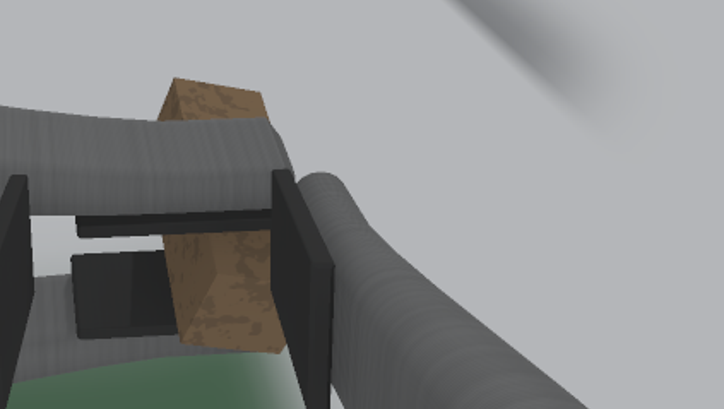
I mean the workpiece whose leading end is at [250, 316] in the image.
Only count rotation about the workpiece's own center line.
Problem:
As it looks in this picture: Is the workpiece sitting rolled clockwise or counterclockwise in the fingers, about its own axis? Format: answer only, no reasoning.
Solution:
Clockwise
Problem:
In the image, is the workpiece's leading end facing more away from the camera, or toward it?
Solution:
Toward
